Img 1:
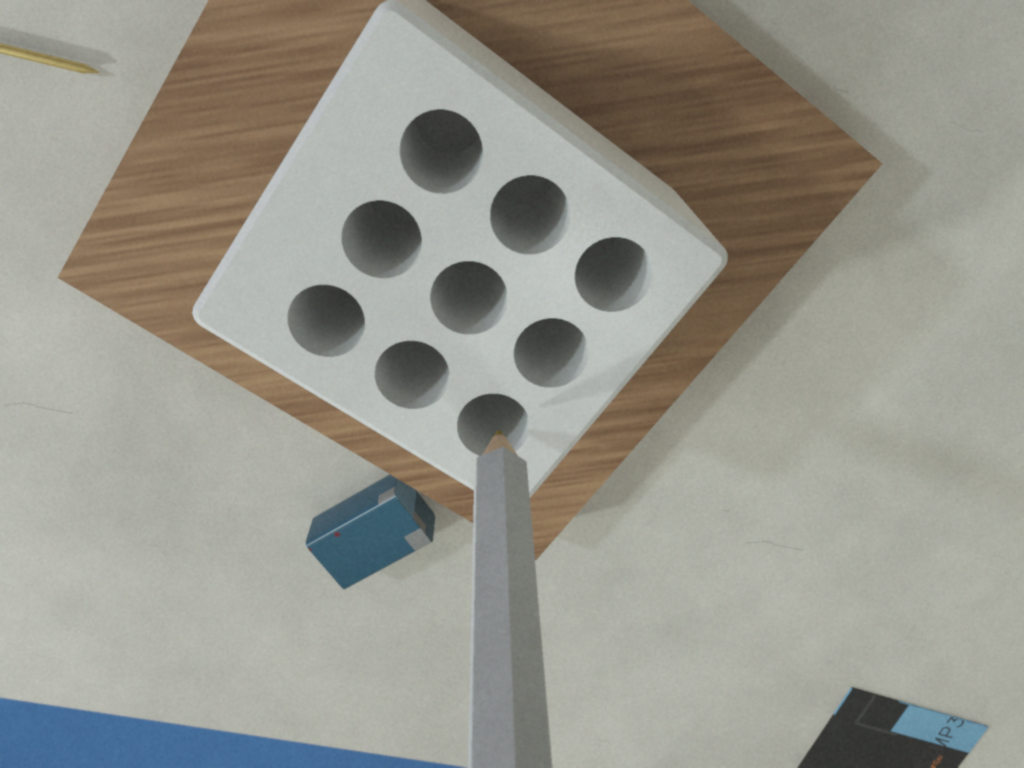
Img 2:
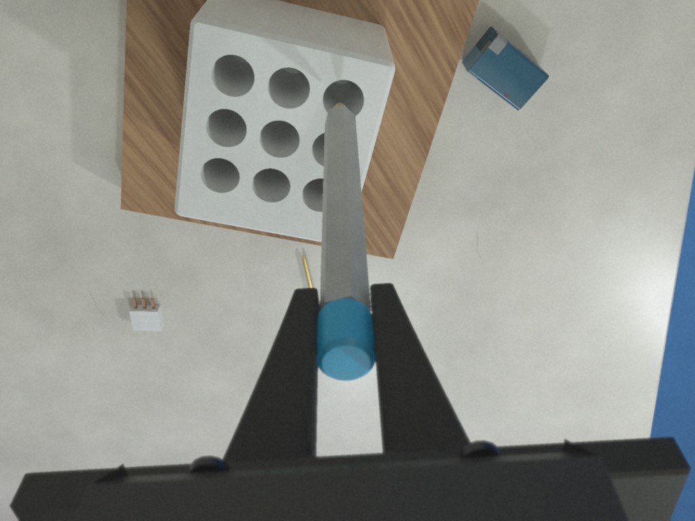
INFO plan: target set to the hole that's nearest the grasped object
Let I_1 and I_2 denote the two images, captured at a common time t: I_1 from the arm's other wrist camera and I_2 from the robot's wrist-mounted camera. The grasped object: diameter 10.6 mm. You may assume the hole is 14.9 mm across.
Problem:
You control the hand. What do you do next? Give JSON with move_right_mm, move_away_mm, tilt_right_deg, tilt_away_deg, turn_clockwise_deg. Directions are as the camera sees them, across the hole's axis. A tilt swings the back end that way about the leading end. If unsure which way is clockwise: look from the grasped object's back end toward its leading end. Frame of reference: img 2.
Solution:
{"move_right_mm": 1.4, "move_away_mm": 0.7, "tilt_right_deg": 0, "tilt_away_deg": 0, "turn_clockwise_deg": 0}
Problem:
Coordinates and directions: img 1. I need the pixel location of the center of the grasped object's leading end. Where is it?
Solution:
(499, 432)
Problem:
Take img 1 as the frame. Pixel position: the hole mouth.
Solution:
(493, 426)
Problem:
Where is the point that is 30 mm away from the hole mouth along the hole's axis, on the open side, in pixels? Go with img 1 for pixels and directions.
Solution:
(494, 505)
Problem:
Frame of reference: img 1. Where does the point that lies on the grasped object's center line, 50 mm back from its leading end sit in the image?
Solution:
(503, 587)
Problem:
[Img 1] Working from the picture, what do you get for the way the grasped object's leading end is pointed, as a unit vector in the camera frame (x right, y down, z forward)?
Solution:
[-0.03, -0.41, 0.91]
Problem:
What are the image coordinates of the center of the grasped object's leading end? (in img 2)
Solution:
(339, 103)
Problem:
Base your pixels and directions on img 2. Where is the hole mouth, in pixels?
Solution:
(343, 100)
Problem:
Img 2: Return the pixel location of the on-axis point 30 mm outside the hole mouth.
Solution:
(344, 133)
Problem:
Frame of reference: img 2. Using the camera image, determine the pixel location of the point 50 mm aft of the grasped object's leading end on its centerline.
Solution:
(341, 165)
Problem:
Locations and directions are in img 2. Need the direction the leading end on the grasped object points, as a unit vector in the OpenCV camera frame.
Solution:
[-0.02, -0.57, 0.82]
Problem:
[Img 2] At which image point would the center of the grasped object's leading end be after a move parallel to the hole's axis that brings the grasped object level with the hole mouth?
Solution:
(339, 98)
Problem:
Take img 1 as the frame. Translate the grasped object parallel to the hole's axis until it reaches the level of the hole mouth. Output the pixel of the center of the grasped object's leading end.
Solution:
(498, 421)
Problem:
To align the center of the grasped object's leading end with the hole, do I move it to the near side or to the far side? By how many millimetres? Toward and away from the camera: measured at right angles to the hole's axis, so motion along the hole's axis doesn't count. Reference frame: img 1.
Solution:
Far side, 1.0 mm
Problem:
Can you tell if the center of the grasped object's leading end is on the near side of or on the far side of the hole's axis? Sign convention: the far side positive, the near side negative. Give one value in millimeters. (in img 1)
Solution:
-1.0
